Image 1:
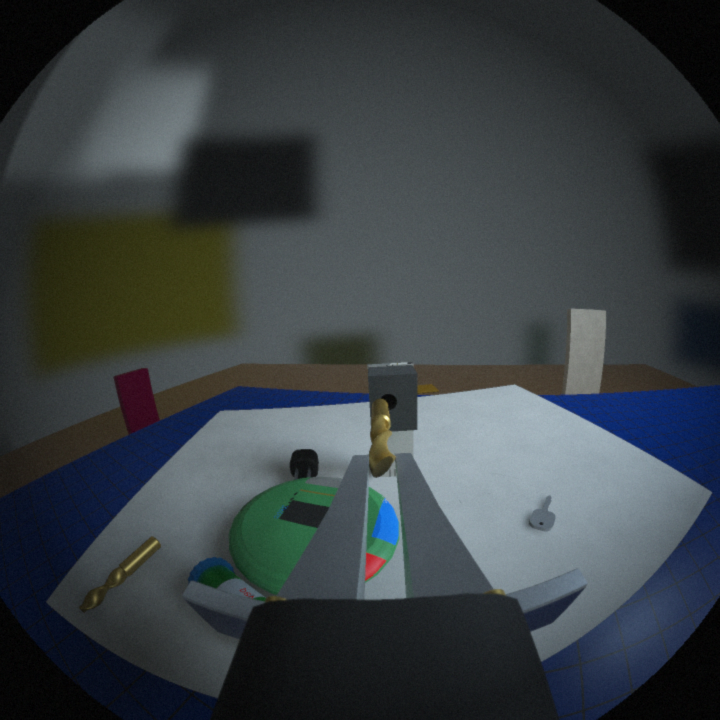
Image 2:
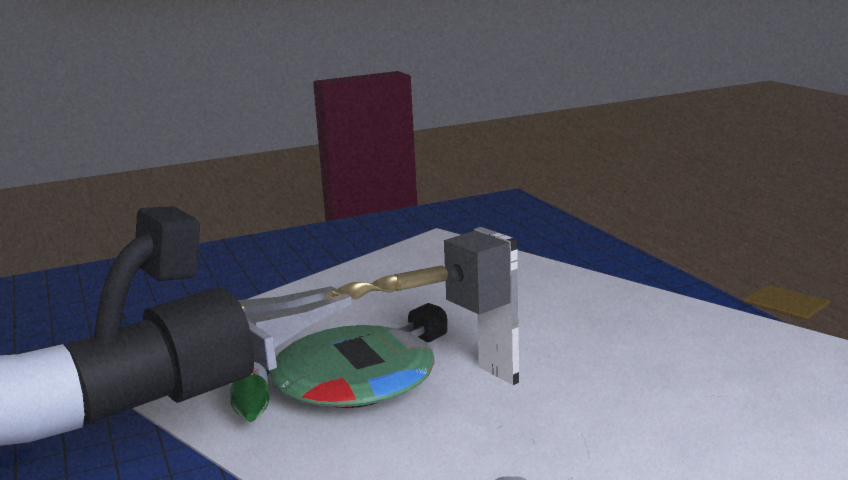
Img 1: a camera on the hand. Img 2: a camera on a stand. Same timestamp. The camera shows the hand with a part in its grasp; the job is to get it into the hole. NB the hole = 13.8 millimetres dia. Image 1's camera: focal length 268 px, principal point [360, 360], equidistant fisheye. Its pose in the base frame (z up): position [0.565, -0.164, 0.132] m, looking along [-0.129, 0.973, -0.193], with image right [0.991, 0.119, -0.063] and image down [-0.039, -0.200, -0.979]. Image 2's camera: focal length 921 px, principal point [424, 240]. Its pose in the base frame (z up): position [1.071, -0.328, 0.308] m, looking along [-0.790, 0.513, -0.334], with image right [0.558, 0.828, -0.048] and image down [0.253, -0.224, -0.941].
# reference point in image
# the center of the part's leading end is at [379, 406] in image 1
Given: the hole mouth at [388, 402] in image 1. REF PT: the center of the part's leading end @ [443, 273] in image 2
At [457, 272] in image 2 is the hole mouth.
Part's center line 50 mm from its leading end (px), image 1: [380, 428]
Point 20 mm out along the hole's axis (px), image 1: [389, 411]
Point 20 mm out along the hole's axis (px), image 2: [436, 280]
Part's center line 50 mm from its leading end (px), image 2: [388, 284]
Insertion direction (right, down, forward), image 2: [0.79, -0.24, 0.56]
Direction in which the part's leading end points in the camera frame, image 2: [0.79, -0.13, 0.60]
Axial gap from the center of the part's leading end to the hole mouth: 7.5 mm
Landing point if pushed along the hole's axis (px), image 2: [451, 270]
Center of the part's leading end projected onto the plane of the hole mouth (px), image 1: [379, 402]
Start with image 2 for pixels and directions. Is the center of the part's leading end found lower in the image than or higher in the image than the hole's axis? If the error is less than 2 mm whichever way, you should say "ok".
Higher
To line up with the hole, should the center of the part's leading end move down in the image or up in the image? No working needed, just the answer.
Down
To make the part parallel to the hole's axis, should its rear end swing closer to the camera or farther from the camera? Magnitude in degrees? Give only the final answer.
Farther, 3°
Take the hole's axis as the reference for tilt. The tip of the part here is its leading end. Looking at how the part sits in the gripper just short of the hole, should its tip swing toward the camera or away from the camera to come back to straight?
Its tip should swing 3° toward the camera.
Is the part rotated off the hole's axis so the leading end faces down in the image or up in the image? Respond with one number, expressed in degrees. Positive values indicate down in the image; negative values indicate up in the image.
+6
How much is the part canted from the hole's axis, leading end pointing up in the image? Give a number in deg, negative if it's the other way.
-6
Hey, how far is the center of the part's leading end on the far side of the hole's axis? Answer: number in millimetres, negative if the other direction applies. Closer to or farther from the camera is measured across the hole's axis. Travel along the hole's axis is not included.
+6.0
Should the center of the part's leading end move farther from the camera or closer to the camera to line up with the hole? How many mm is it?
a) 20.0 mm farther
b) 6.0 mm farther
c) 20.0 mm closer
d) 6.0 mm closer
d
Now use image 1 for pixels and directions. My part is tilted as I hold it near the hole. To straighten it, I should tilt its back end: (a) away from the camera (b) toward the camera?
a
